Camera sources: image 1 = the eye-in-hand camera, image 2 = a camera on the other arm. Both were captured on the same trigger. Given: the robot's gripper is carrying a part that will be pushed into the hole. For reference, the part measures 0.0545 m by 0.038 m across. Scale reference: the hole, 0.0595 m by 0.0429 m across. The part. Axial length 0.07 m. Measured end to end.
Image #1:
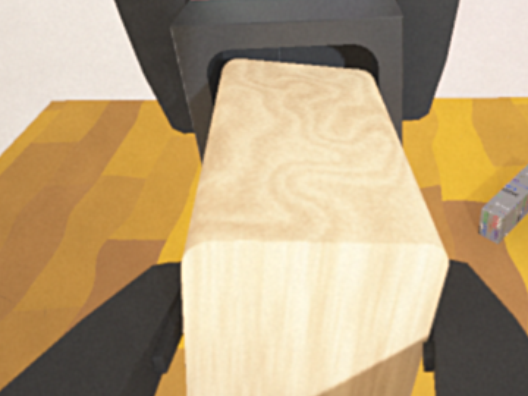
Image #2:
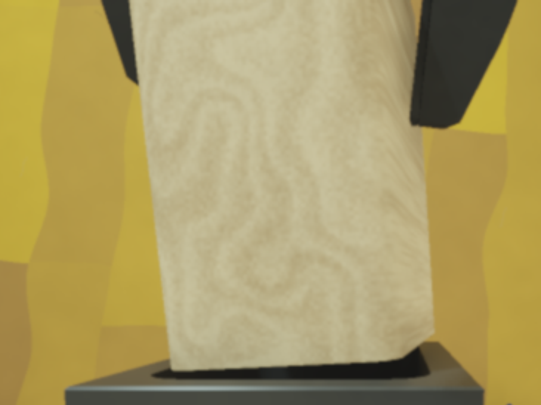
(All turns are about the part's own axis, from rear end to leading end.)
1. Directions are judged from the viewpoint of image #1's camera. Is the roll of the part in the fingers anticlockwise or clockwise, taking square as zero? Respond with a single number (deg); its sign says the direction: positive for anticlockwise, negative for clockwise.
-10
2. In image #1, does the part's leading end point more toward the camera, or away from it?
Away
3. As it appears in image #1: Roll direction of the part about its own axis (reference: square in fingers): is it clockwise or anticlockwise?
Clockwise
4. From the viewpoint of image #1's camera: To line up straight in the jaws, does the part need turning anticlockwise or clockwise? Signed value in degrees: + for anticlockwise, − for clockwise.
+10
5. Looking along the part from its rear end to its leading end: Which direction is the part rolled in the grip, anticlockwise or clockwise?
Clockwise
